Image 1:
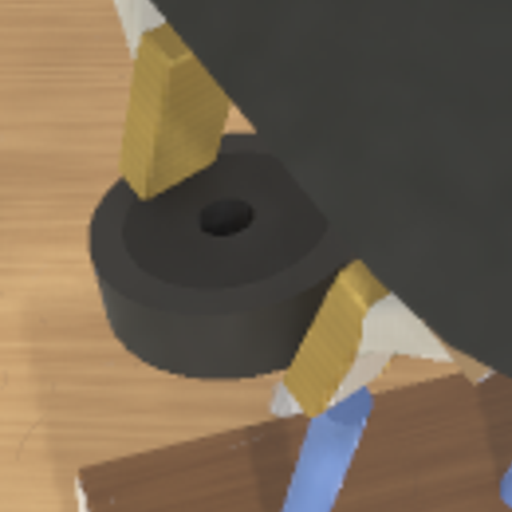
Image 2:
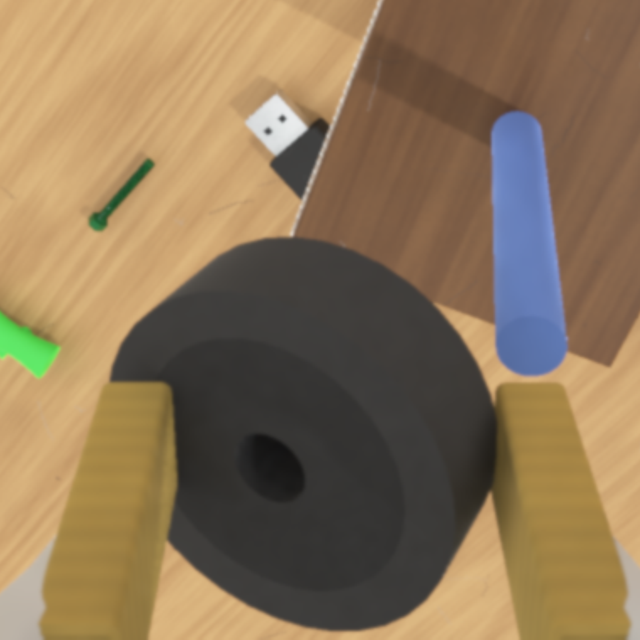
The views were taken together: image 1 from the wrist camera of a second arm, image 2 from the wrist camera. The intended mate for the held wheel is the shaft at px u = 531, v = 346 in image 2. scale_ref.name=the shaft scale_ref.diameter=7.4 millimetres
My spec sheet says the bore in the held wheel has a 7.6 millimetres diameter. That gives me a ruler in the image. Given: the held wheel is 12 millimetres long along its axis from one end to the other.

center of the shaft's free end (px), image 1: (345, 400)
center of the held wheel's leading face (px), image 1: (237, 286)
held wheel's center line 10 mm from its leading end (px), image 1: (227, 230)
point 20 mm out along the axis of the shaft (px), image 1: (372, 327)
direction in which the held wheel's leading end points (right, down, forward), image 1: [0.19, 0.67, 0.72]
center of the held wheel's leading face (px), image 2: (328, 398)
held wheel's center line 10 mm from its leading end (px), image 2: (281, 454)
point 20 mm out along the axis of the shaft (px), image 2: (539, 470)
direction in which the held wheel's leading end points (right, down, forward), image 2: [0.45, -0.36, 0.82]
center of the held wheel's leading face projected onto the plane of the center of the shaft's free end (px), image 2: (335, 364)
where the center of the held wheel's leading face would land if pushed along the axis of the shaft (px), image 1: (233, 309)

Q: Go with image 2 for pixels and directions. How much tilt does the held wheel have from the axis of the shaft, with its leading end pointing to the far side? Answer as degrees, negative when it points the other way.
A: -1.1

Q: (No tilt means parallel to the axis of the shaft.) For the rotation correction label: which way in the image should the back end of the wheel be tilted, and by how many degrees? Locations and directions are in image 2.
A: Right, 19.8°

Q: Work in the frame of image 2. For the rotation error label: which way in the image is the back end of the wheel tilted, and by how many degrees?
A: Left, 19.8°

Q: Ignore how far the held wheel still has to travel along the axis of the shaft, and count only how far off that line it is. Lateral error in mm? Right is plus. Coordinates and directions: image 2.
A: -20.3 mm

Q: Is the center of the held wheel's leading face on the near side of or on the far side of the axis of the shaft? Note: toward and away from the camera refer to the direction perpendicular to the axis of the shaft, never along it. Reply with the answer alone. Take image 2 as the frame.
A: far side

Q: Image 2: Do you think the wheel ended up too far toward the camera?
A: No

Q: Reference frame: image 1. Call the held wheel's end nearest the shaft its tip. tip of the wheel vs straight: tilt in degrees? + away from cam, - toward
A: -12.5°

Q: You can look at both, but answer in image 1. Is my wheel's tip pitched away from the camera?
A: No.
